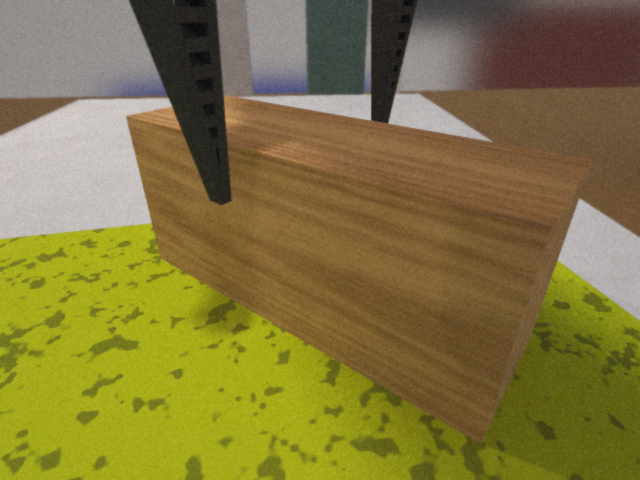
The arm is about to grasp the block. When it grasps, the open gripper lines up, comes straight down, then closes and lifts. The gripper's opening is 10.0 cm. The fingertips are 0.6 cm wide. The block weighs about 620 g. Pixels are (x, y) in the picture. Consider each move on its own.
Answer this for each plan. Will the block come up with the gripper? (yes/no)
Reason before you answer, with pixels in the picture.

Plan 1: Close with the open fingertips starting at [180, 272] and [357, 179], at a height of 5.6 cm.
Way in: a finger hits the block at [371, 124].
Answer: no

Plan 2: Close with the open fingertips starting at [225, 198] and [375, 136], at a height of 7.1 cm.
Way in: clear.
The fingers overlap it by 1.2 cm from their tips.
Width at the pads: 6.4 cm
Once gripped, the pads press on it head-on.
Weight: about 620 g
Center of mass: [319, 221], 0.4 cm horizontally from the middle of where it's gripped
The pads can hold that.
Answer: yes
